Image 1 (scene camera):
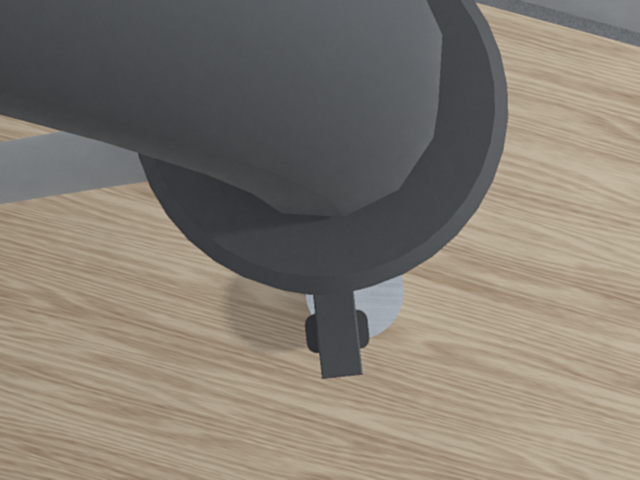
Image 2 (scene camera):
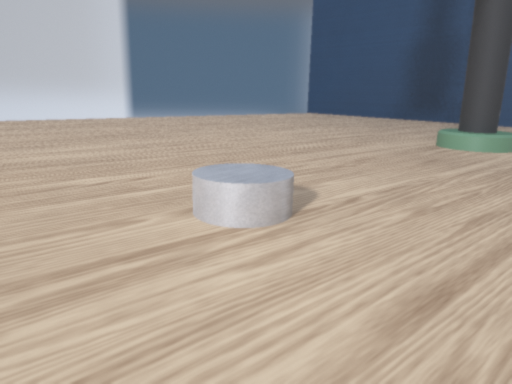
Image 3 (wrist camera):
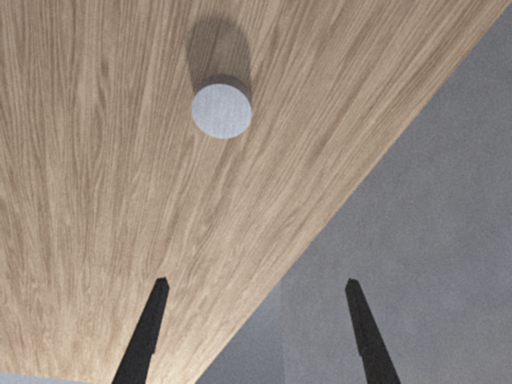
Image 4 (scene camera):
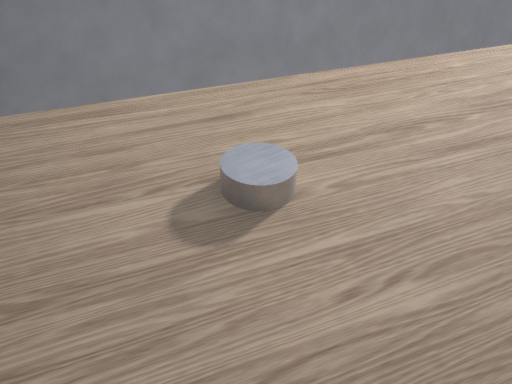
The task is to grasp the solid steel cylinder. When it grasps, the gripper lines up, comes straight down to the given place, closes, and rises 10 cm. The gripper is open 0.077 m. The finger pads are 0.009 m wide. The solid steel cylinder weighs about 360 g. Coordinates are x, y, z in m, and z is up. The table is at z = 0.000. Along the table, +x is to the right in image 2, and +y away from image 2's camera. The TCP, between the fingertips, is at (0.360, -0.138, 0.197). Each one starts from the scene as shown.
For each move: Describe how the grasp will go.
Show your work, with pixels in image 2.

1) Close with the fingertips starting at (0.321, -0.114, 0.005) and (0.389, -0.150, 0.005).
Open fingertips: (238, 191) and (373, 212)
Their height above the table: 0.005 m
Way in: a finger hits the solid steel cylinder at (234, 166).
Answer: A finger hits the solid steel cylinder on the way in.

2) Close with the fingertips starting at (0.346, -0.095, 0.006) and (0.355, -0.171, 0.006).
Open fingertips: (279, 183) and (310, 223)
Their height above the table: 0.006 m
Way in: clear.
The fingers overlap it by 0.015 m from their tips.
They meet a corner or a slope.
That's too steep for friction to hold.
Answer: It slips out as the fingers close.

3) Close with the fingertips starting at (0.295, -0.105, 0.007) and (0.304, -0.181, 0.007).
Open fingertips: (195, 184) and (190, 227)
Their height above the table: 0.007 m
Way in: clear.
The fingers overlap it by 0.015 m from their tips.
They meet a corner or a slope.
That's too steep for friction to hold.
Answer: It slips out as the fingers close.

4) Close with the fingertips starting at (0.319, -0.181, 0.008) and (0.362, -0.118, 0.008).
Open fingertips: (226, 226) and (310, 190)
Their height above the table: 0.008 m
Way in: clear.
The fingers overlap it by 0.014 m from their tips.
They meet a corner or a slope.
That's too steep for friction to hold.
Answer: It slips out as the fingers close.

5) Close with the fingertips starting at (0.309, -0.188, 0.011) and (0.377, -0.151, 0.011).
Open fingertips: (200, 223) and (349, 201)
Their height above the table: 0.011 m
Way in: clear.
Between the pads: nothing. They close 0.008 m to the side of it.
Answer: The fingers miss it, and close on air.

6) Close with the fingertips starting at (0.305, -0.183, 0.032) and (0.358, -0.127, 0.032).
Open fingertips: (191, 168) and (307, 150)
Their height above the table: 0.032 m
Way in: clear.
Between the pads: nothing. They close 0.011 m short of it.
Answer: The fingers miss it, and close on air.
